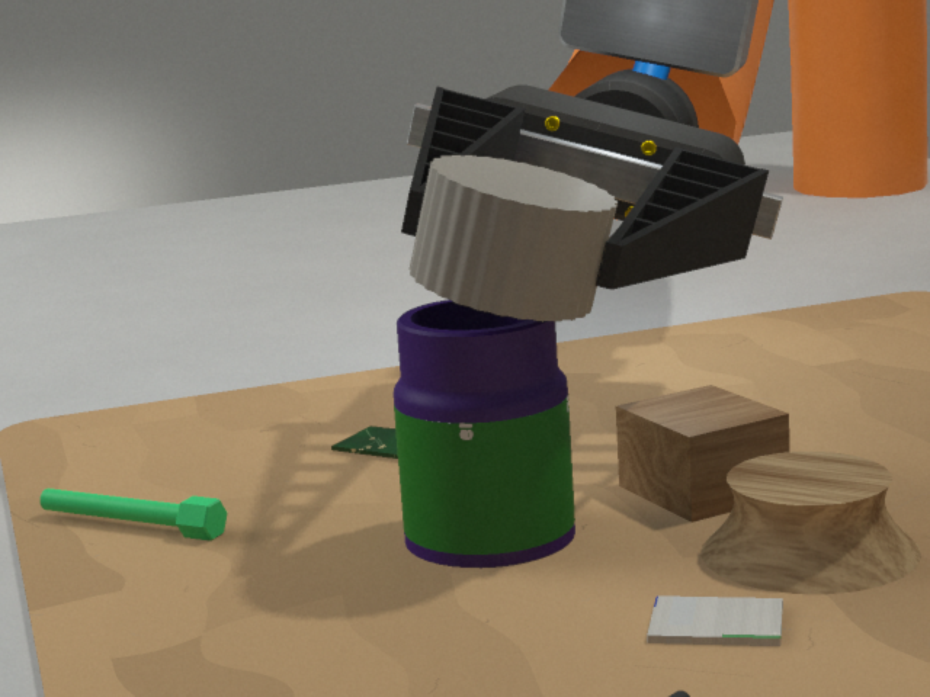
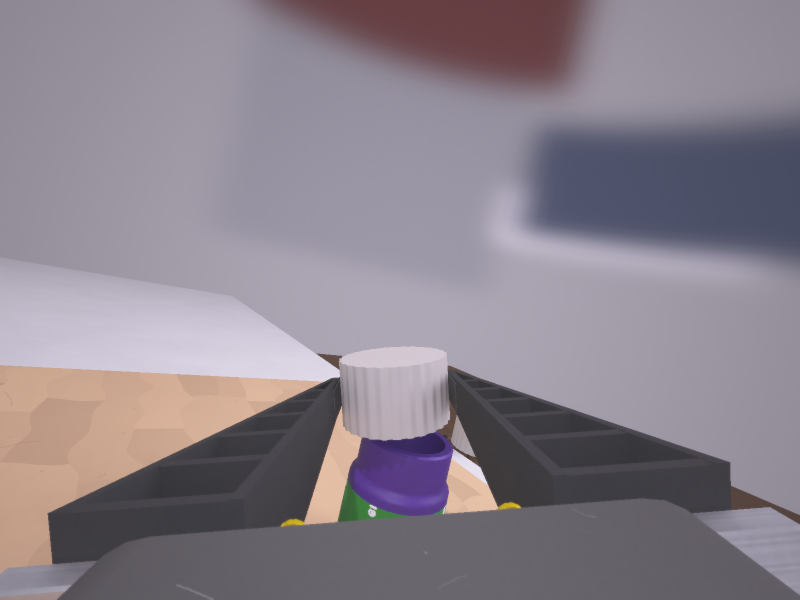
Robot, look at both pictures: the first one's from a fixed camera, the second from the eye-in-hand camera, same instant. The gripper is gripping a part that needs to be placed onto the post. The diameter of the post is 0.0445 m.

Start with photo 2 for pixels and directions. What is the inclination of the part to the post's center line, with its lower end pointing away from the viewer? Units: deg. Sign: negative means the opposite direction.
+3

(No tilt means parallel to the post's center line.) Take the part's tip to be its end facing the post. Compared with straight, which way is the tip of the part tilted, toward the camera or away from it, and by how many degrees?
Away from the camera, 3°

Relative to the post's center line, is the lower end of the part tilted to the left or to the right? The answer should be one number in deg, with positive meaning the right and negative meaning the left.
+16

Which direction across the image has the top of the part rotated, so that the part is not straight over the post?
Left

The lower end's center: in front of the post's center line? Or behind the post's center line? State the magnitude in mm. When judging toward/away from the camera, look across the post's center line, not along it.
In front, 0.6 mm

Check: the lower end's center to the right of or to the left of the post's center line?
Left

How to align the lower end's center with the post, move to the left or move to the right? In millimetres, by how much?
Right, 7.7 mm
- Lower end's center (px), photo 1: (500, 288)
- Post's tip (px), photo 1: (475, 313)
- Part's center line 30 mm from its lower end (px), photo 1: (523, 184)
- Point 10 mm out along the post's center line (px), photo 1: (473, 278)
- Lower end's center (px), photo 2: (396, 418)
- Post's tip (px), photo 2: (408, 436)
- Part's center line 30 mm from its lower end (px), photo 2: (393, 357)
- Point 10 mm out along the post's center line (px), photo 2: (413, 416)
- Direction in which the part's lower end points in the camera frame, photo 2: [0.05, 1.00, 0.04]
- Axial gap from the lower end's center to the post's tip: 7.3 mm
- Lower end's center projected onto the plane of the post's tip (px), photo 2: (393, 432)
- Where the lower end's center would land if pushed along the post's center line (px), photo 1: (502, 313)
